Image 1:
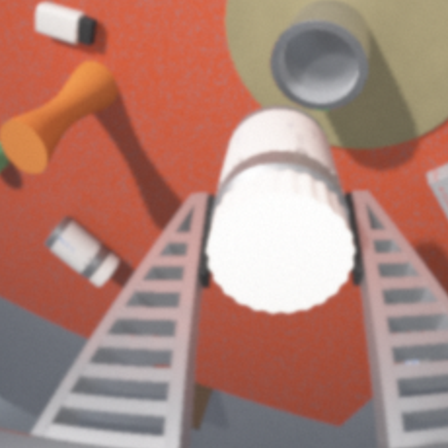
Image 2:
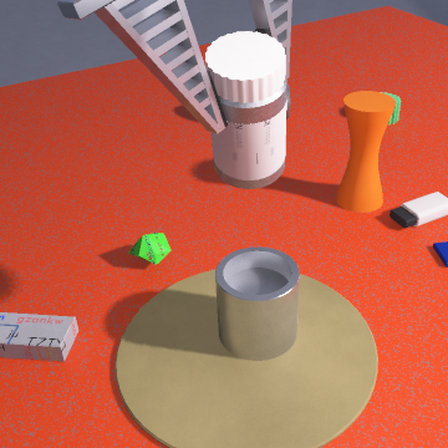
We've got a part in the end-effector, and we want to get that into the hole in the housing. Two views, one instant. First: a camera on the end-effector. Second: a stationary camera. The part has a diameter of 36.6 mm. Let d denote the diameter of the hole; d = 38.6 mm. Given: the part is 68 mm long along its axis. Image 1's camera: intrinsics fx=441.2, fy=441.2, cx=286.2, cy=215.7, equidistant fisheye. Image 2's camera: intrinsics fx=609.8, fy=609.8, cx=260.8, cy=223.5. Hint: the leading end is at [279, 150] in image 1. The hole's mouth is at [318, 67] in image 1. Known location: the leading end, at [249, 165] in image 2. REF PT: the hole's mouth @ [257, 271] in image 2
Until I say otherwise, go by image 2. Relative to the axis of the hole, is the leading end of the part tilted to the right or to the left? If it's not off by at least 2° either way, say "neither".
neither
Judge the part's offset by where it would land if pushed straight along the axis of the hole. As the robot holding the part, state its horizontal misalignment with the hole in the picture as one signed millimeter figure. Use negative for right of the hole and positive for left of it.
+3 mm
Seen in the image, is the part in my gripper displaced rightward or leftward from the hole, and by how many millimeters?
Leftward, 3 mm
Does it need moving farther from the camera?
No.
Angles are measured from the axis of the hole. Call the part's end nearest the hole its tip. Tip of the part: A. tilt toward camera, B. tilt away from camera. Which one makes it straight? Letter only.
A
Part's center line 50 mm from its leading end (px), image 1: [280, 218]
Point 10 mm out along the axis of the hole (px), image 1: [315, 75]
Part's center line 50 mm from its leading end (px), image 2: [246, 88]
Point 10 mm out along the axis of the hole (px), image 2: [257, 258]
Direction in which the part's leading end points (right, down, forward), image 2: [0.01, 0.62, 0.78]
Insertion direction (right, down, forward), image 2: [0.00, 0.82, 0.58]
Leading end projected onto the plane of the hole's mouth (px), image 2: [251, 260]
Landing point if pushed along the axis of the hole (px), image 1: [307, 83]
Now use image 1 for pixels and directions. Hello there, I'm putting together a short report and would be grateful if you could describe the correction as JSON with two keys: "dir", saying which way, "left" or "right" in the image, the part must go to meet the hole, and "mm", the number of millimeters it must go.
{"dir": "right", "mm": 2}
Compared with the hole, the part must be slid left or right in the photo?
Right
